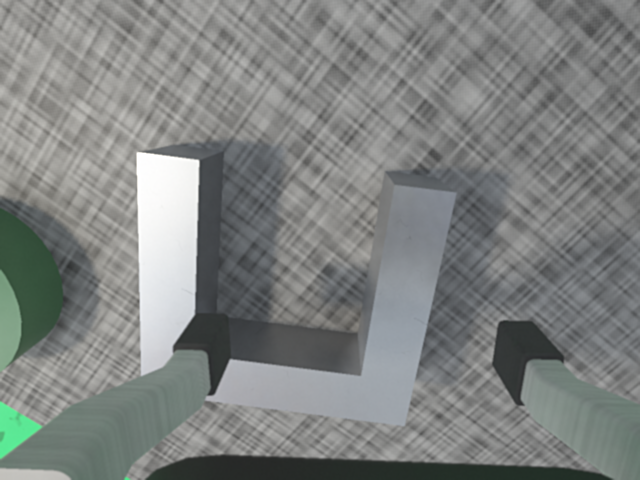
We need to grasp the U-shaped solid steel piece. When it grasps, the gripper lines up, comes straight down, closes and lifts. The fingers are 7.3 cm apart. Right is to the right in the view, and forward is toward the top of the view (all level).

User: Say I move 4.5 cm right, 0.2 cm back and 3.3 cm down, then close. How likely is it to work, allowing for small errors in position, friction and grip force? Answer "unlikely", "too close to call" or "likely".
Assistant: unlikely

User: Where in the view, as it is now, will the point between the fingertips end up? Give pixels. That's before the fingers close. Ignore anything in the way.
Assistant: (484, 297)

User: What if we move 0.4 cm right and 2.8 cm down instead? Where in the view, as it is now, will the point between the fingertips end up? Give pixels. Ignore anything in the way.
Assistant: (368, 297)

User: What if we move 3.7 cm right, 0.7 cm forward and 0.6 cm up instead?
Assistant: (508, 332)
